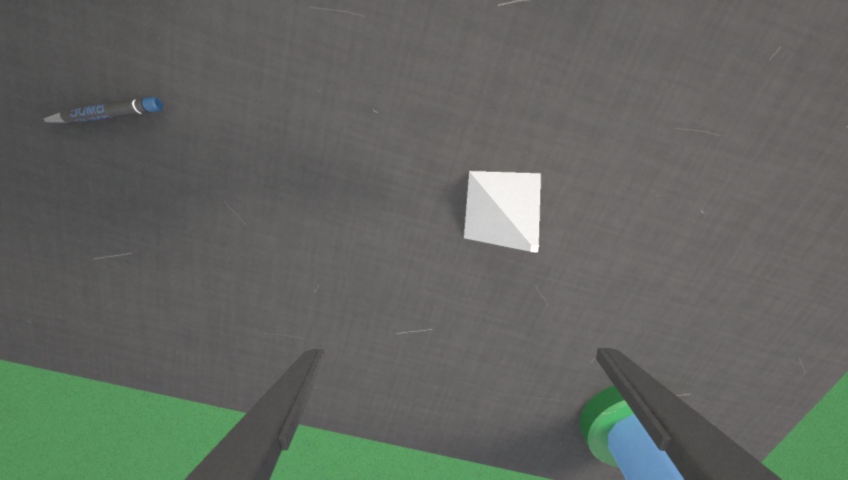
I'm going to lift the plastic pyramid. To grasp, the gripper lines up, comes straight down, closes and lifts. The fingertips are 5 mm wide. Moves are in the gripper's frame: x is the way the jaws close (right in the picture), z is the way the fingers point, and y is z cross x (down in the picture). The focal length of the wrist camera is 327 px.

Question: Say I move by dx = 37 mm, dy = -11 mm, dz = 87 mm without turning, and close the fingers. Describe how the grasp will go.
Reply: It's held firmly, and lifts cleanly.

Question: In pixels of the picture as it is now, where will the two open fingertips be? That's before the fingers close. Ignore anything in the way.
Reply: (432, 234) and (591, 233)
